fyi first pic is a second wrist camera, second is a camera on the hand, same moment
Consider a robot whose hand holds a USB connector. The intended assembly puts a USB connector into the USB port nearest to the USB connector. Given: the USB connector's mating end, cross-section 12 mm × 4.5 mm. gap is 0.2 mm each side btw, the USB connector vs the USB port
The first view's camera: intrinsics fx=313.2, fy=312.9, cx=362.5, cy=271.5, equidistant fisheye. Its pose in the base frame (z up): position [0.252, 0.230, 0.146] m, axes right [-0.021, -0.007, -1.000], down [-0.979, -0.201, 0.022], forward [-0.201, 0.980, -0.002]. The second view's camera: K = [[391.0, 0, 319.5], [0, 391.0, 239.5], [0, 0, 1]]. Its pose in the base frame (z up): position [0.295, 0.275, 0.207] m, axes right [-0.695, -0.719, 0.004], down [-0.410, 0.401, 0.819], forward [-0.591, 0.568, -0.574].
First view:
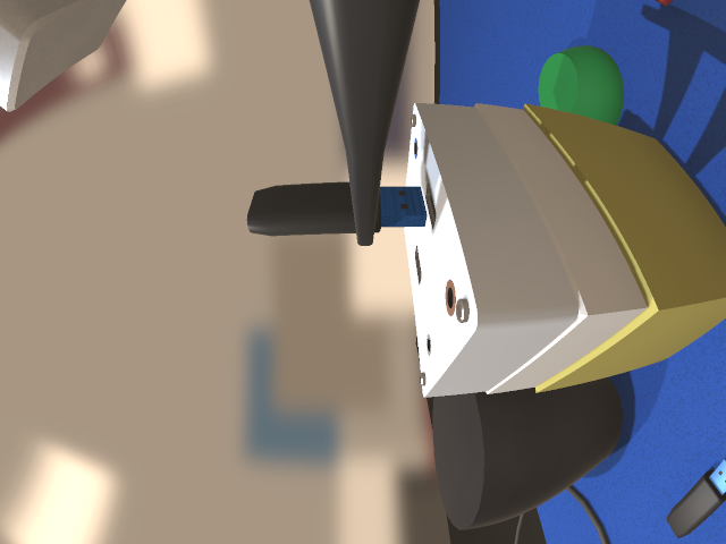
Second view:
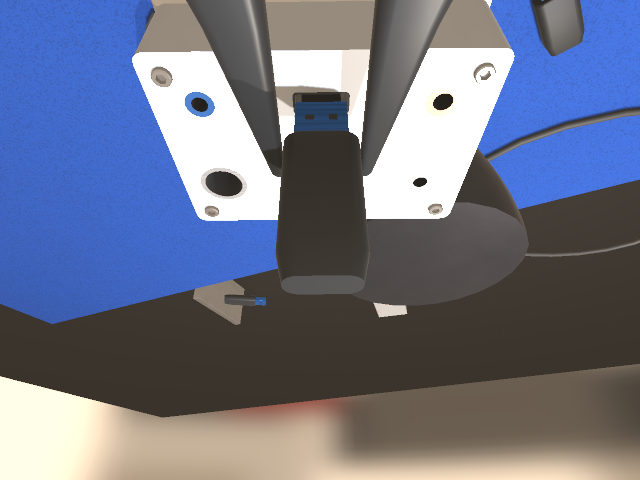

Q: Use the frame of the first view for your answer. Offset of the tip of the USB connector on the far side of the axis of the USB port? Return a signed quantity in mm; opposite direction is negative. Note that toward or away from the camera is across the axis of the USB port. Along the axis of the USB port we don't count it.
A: 0
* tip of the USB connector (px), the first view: (422, 205)
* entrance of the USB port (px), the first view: (430, 205)
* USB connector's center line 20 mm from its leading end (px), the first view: (349, 206)
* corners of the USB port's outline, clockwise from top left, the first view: (428, 184), (436, 215), (433, 228), (425, 197)
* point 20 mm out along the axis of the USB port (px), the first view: (357, 206)
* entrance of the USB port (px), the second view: (321, 103)
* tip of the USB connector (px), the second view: (321, 109)
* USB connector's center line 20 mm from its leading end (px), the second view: (321, 169)
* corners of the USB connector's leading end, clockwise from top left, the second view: (295, 101), (346, 100), (346, 117), (296, 117)
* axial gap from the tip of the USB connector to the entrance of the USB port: 2 mm
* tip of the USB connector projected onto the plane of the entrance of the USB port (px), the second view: (321, 103)
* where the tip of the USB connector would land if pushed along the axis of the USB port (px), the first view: (430, 205)
